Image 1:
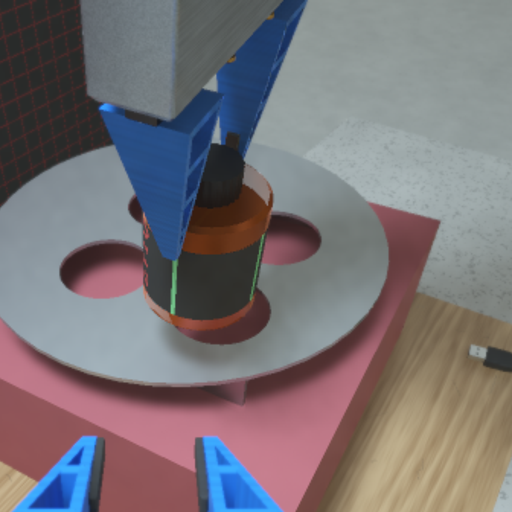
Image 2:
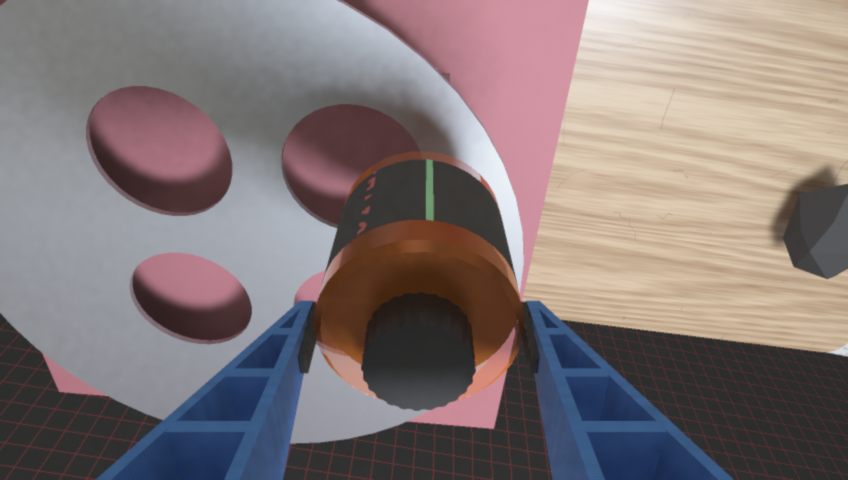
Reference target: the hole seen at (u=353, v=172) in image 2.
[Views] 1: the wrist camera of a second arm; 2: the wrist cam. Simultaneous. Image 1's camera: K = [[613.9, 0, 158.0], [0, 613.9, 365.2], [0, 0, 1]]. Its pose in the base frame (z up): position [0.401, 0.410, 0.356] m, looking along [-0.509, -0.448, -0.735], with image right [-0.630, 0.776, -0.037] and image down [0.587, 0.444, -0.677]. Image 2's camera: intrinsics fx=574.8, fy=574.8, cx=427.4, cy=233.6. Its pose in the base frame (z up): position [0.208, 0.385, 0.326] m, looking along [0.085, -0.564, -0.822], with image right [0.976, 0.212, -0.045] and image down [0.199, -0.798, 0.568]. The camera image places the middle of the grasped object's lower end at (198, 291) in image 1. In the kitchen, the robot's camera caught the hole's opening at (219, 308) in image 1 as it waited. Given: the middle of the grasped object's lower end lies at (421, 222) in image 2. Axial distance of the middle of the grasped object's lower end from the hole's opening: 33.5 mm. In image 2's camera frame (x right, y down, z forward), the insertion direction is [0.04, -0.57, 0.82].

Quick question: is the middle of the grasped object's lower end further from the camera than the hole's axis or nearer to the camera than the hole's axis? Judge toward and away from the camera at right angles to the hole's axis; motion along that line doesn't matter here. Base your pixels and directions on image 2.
Nearer

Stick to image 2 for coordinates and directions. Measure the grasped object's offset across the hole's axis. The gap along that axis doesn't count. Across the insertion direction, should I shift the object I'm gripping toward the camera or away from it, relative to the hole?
I should shift it away from the camera.

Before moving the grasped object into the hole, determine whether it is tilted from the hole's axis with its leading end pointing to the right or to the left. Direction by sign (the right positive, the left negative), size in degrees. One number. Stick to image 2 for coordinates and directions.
-1

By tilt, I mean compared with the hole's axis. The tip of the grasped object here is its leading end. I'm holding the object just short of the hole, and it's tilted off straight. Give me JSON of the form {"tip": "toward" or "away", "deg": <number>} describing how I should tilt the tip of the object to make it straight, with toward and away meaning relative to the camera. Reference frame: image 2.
{"tip": "toward", "deg": 5}

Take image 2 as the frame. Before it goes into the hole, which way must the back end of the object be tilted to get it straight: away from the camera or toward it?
The back end must be tilted 5° away from the camera.
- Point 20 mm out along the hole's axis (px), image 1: (220, 279)
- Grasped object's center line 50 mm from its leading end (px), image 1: (206, 204)
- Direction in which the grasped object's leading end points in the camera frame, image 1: [-0.02, 0.62, 0.79]
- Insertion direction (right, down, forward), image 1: [0.04, 0.68, 0.73]
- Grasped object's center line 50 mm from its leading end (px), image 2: (419, 316)
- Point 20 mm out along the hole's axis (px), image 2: (344, 199)
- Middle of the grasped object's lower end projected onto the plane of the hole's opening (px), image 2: (426, 174)
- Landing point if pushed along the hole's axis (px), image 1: (197, 341)

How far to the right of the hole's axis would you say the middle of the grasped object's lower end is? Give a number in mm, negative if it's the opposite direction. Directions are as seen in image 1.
-10.6

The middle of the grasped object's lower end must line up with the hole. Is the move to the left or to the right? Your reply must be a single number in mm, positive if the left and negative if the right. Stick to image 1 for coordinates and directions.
-10.6

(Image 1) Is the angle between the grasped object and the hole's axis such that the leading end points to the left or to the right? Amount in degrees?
Left, 3°
